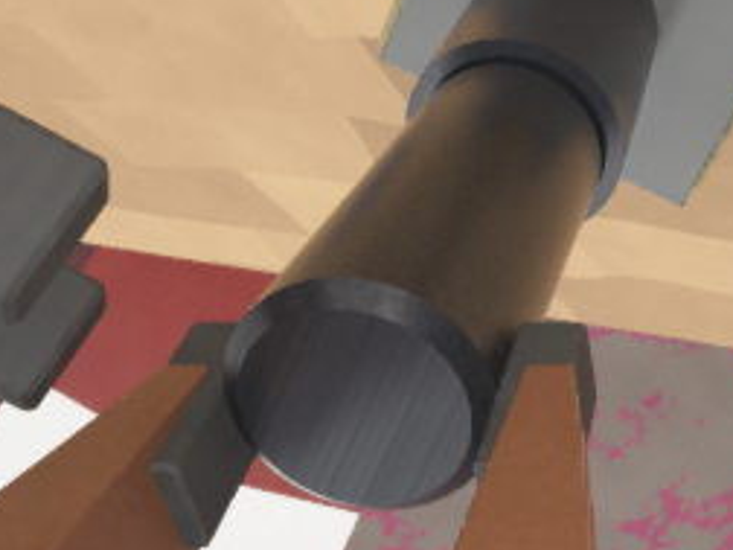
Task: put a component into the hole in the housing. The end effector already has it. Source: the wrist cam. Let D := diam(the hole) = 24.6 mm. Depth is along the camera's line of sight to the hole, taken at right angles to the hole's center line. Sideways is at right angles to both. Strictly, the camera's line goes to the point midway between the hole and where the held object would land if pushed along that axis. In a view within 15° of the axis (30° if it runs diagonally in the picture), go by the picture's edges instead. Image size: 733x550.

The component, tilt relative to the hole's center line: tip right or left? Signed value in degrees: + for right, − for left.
2.4
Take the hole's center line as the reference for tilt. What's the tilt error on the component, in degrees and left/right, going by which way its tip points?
2.4° right
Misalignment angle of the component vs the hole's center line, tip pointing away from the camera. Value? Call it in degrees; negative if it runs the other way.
4.6
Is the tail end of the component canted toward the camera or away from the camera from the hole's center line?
Toward
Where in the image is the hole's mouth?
(515, 142)
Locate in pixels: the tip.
(511, 149)
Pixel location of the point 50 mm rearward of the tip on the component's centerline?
(406, 326)
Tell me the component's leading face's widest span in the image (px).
158 px
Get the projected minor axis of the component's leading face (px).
138 px
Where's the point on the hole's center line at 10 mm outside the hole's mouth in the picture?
(499, 176)
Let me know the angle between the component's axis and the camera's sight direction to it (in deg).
23.9 deg
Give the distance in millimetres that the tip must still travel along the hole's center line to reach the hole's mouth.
2 mm
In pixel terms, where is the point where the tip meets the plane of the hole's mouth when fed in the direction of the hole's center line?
(515, 142)
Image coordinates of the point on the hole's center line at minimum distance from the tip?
(511, 150)
